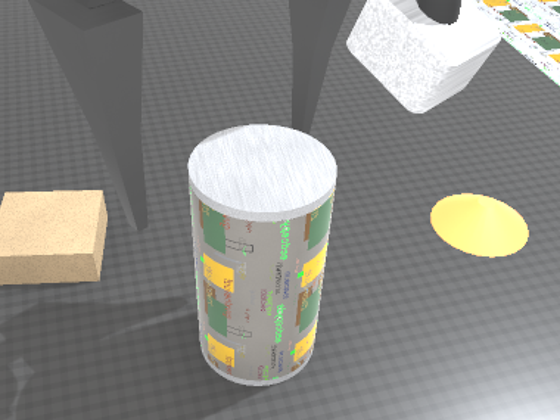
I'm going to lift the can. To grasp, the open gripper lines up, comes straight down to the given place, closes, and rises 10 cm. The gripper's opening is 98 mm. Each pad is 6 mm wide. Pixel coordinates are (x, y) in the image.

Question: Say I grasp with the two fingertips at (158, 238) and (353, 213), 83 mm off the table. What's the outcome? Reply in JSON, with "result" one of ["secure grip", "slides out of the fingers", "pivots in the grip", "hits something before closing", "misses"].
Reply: {"result": "secure grip"}
